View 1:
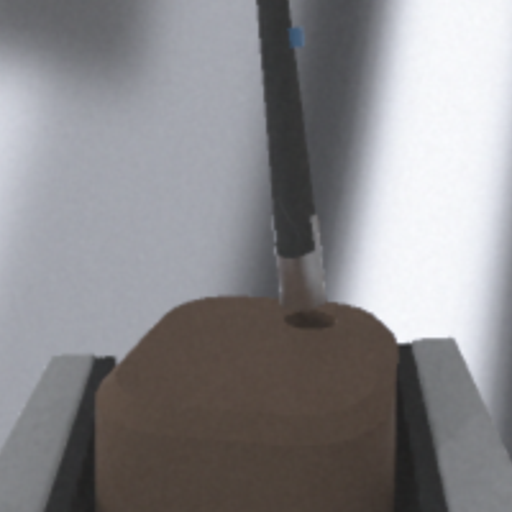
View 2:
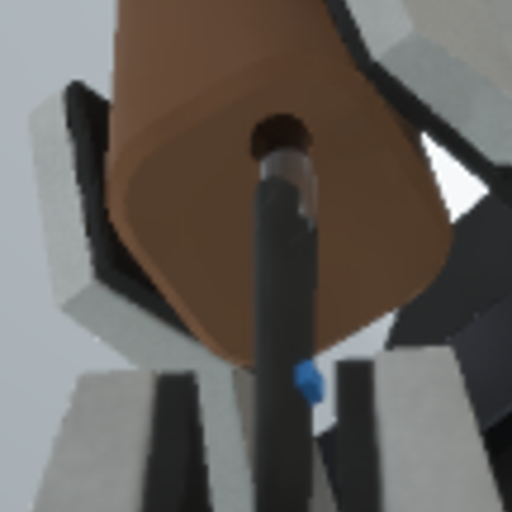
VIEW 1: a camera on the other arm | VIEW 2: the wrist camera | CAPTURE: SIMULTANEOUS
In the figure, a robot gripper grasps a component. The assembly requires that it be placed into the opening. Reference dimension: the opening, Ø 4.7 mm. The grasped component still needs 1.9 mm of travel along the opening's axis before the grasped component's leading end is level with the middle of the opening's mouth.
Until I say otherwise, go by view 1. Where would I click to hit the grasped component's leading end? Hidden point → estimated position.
[303, 303]

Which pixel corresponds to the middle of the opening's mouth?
[310, 319]

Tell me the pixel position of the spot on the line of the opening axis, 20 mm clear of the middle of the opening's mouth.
[314, 105]

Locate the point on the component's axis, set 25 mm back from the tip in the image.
[275, 31]

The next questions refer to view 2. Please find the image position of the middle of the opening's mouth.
[280, 142]

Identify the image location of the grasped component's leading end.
[286, 171]

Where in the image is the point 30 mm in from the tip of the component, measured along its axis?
[283, 465]

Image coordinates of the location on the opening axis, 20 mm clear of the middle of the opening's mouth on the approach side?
[306, 290]

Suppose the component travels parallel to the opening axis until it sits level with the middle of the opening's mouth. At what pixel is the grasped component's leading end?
[284, 158]

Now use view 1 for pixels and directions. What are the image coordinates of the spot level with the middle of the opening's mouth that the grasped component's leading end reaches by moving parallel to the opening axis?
[303, 324]

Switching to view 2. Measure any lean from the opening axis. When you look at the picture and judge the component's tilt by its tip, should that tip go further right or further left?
The tip should go further left.

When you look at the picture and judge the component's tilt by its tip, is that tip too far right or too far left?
The tip is too far right.

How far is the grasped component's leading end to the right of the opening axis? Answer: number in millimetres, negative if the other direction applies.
0

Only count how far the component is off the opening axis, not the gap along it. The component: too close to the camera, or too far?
Too far

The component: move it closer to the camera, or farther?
Closer

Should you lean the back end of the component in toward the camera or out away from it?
toward

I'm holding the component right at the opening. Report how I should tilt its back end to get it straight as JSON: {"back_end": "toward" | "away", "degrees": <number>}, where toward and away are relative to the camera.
{"back_end": "toward", "degrees": 3.0}

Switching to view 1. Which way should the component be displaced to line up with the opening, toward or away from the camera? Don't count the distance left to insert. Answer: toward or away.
away

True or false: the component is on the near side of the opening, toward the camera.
True
